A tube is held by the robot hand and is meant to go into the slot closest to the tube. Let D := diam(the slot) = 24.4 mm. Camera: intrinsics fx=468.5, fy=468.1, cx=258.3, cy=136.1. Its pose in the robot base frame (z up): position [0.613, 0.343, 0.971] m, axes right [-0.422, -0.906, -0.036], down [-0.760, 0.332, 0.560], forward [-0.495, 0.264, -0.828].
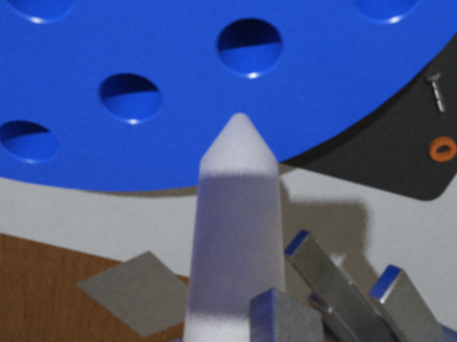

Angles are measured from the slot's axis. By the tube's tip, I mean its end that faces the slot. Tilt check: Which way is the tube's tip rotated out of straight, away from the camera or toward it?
The tip is rotated 2° toward the camera.

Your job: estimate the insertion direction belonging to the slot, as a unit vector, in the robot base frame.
[0.19, 0.00, -0.98]

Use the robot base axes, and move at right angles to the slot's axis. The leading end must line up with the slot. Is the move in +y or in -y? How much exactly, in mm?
-y, 6 mm

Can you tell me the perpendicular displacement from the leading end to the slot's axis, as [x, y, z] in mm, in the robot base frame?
[1.6, -5.5, 0.3]

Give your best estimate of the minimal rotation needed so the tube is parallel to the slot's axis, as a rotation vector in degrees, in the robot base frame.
[2, 1, 0]

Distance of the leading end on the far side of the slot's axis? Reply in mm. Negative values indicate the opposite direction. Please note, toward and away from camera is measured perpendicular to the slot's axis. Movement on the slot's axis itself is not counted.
4

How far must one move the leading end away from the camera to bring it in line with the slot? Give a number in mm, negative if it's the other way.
-4

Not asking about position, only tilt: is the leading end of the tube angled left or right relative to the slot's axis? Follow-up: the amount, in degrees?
right, 2°

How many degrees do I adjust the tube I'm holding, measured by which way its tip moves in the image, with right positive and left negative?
-2°

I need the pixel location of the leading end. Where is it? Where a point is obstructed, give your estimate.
(240, 119)

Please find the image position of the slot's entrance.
(249, 49)

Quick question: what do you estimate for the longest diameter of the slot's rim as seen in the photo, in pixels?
65 px

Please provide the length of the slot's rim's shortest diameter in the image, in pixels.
55 px

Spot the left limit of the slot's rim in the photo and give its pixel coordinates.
(217, 50)

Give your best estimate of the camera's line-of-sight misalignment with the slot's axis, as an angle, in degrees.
33°

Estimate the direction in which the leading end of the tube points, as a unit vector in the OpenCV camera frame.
[-0.01, -0.72, 0.70]

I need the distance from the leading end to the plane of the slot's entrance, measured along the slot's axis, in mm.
35 mm

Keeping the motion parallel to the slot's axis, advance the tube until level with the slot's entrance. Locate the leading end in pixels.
(238, 57)
